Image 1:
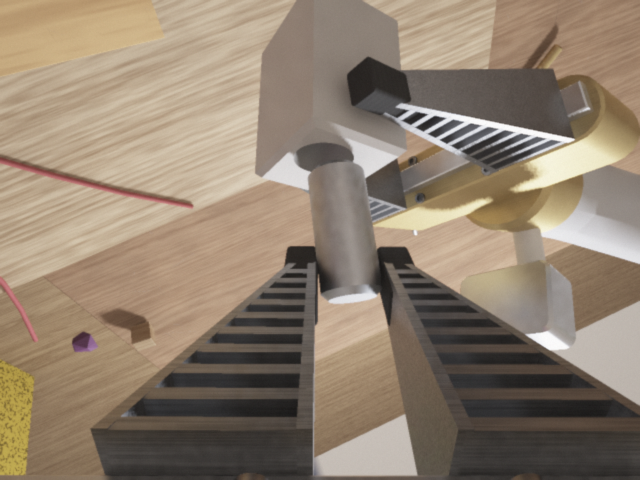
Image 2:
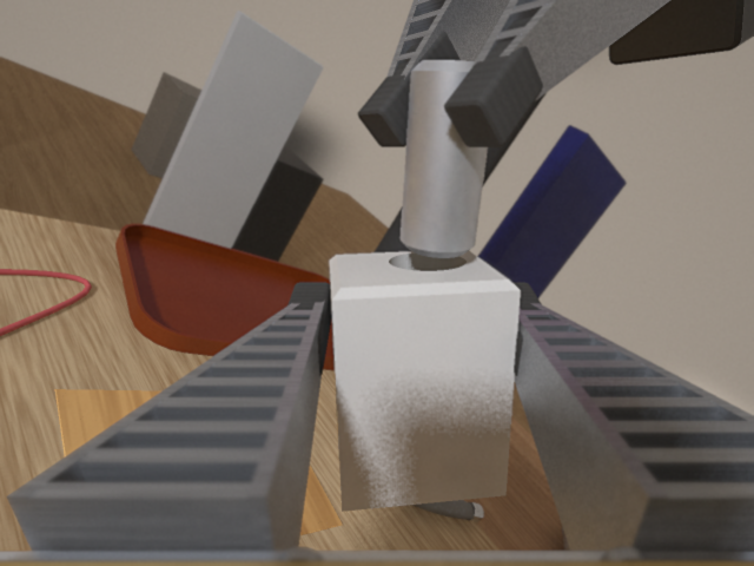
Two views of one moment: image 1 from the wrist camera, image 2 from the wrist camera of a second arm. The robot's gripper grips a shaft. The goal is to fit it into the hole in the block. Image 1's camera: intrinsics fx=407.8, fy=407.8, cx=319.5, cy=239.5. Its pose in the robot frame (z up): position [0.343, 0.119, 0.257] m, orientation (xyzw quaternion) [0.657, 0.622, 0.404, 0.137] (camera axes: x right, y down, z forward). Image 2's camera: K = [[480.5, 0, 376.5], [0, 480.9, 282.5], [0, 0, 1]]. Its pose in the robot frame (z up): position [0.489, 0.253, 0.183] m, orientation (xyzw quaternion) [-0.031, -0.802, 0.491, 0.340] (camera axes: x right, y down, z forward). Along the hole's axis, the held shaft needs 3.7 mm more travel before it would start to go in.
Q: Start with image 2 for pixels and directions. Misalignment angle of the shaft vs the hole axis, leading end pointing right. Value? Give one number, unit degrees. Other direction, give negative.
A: -4
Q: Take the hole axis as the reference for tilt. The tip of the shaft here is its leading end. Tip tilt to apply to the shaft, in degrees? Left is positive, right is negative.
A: -4°
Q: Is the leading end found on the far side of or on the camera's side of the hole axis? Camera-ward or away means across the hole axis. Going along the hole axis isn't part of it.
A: camera's side
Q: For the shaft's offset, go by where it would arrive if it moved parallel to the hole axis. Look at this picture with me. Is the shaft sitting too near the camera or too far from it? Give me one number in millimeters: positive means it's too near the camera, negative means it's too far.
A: +2.8 mm
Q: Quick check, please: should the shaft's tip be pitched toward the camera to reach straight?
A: Yes
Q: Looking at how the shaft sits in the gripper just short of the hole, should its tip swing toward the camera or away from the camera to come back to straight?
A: Its tip should swing 5° toward the camera.
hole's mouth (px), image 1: (323, 159)
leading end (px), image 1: (335, 170)
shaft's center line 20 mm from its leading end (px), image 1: (343, 231)
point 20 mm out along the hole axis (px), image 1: (323, 219)
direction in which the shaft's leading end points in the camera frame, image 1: [-0.11, -0.95, 0.31]
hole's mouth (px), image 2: (427, 261)
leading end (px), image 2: (436, 248)
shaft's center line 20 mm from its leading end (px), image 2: (445, 161)
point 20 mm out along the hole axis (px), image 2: (428, 177)
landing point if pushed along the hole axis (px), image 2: (436, 263)
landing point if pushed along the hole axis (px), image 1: (334, 159)
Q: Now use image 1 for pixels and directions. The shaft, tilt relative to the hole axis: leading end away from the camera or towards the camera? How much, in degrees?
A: 1° towards
